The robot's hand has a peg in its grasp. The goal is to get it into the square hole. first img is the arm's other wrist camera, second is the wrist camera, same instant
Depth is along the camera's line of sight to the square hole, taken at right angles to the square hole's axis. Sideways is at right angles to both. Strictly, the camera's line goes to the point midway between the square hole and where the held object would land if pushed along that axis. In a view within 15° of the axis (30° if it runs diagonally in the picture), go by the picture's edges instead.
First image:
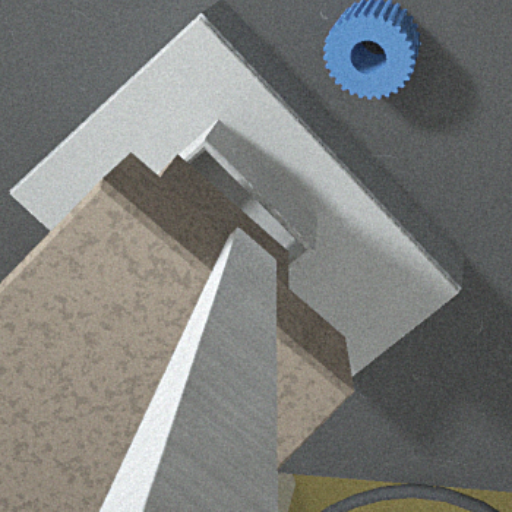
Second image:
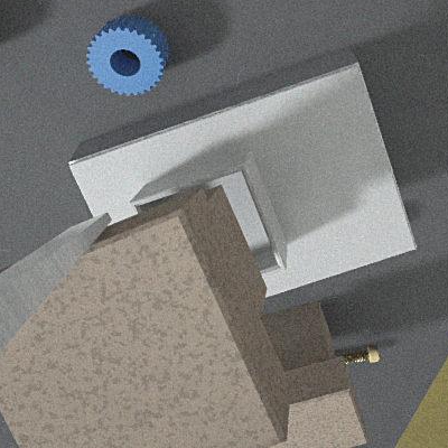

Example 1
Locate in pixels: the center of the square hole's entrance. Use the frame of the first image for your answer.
(203, 244)

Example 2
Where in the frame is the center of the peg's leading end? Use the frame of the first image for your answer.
(182, 257)

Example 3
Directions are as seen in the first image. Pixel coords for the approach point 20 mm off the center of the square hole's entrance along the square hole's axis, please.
(184, 286)

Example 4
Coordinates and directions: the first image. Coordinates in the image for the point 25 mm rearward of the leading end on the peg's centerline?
(160, 308)

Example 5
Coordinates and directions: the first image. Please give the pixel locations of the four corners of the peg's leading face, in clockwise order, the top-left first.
(177, 153), (289, 251), (186, 356), (71, 263)

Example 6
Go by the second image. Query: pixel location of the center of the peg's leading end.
(192, 257)

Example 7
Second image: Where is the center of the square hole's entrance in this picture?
(209, 237)

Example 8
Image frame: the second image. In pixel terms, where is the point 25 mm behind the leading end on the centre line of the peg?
(167, 296)

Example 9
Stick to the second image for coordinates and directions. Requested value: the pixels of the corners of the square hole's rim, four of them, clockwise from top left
(137, 206), (240, 171), (278, 266), (179, 298)

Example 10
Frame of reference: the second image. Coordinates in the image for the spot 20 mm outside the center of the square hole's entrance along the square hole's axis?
(197, 267)

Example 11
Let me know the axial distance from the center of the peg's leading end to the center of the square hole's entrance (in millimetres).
11.6

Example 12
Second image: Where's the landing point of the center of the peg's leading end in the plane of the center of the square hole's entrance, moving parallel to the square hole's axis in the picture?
(199, 240)

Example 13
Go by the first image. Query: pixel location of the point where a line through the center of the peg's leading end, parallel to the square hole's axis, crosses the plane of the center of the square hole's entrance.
(193, 235)

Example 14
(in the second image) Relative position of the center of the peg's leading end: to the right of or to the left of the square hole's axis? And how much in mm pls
2.9 mm left

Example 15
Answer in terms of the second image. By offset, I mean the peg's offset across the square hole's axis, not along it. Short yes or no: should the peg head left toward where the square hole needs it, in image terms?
No

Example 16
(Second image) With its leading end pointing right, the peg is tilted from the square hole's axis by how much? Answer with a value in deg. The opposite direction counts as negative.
5

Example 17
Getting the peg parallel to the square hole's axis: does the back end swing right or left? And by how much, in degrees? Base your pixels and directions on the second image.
5° right

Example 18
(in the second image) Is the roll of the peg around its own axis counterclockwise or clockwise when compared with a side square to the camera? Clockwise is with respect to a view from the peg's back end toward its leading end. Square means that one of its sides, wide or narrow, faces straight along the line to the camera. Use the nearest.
clockwise

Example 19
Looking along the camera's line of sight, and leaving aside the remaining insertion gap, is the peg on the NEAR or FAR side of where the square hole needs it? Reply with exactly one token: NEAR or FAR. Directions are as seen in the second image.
FAR

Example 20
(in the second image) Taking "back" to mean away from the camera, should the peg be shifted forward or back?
forward

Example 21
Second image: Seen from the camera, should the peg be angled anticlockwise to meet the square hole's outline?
No

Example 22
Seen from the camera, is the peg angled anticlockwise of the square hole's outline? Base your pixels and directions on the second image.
Yes

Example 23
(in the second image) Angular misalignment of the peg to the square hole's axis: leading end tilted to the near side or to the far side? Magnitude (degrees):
5° to the far side

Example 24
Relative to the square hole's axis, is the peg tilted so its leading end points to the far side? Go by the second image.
yes
